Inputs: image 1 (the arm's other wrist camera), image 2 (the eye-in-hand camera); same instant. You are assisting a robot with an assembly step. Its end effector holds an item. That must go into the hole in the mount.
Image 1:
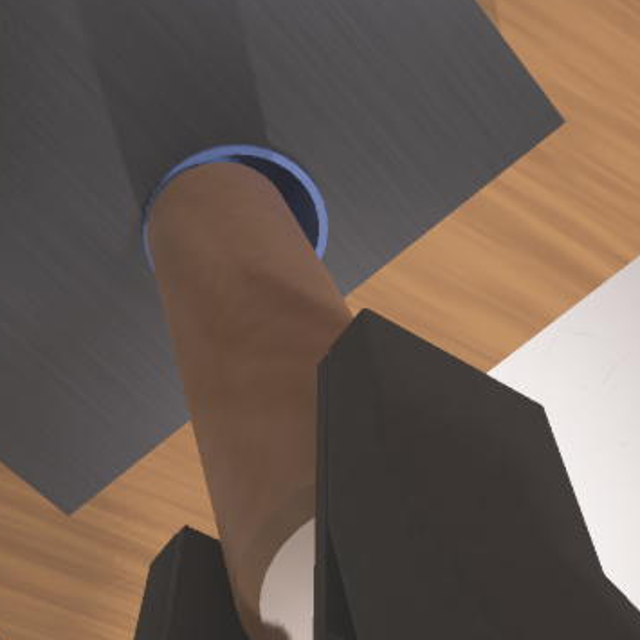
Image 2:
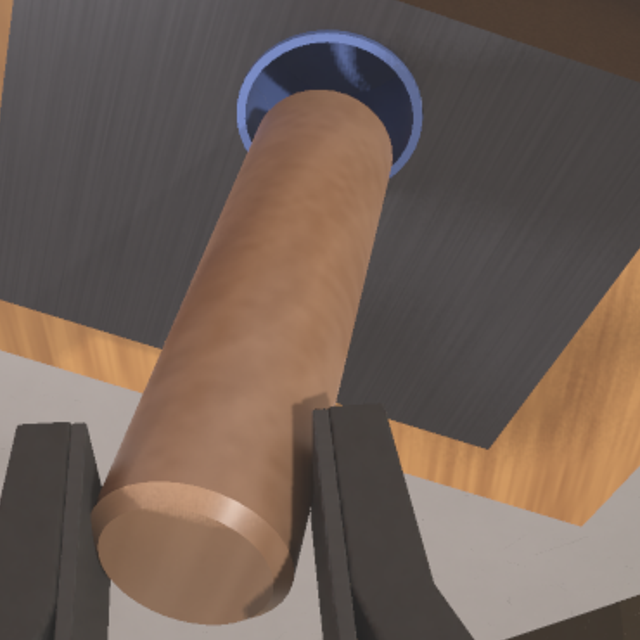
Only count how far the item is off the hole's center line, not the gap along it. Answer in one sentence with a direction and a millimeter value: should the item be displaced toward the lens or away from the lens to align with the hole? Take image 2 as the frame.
It should be displaced 4.5 mm toward the lens.
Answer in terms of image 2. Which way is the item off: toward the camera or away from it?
Away from the camera, 4.5 mm.
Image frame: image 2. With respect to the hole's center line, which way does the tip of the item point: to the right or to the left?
Right
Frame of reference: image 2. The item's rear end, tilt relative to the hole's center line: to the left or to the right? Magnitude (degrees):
Left, 5°
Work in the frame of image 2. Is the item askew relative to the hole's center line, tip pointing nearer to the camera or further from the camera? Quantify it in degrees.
Further, 3°
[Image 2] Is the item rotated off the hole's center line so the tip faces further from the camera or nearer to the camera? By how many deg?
Further, 3°
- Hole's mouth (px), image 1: (236, 233)
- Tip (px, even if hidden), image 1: (217, 225)
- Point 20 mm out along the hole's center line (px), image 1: (245, 280)
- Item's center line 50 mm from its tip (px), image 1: (271, 357)
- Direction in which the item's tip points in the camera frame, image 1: [-0.27, -0.35, 0.90]
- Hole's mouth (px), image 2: (328, 120)
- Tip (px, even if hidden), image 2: (324, 149)
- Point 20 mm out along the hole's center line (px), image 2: (316, 185)
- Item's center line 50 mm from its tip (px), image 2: (268, 317)
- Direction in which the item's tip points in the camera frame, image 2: [0.24, -0.67, 0.71]
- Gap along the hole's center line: 2.5 mm
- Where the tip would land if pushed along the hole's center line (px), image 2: (325, 141)
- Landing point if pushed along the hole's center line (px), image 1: (216, 220)
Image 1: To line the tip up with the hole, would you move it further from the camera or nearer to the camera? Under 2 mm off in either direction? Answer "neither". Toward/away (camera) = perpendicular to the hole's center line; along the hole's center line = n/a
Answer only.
Further
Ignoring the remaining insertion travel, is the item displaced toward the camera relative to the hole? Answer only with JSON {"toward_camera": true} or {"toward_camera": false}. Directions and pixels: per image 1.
{"toward_camera": true}
